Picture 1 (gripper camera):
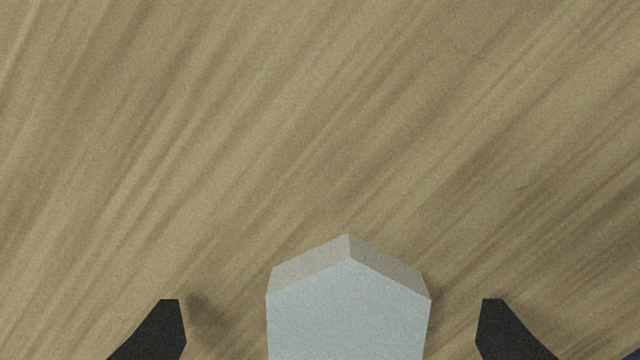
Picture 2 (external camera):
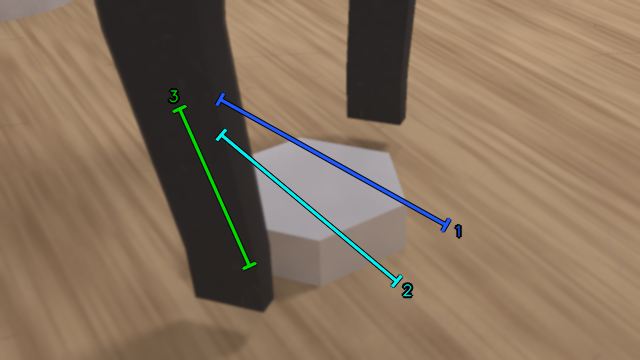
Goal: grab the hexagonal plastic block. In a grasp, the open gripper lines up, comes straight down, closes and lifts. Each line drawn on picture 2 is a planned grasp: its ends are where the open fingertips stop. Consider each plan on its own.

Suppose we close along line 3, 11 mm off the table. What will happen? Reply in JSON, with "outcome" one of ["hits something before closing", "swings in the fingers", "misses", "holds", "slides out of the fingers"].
{"outcome": "slides out of the fingers"}

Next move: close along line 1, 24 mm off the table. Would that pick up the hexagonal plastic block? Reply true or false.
false
